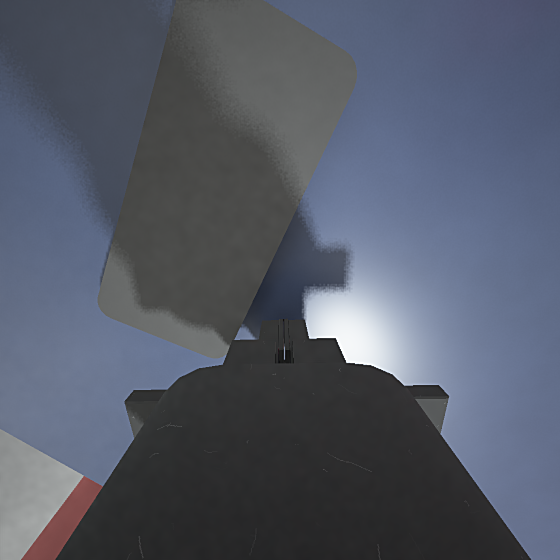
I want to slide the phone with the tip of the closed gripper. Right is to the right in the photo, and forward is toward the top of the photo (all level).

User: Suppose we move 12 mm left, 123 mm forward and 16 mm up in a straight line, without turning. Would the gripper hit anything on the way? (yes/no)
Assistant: yes
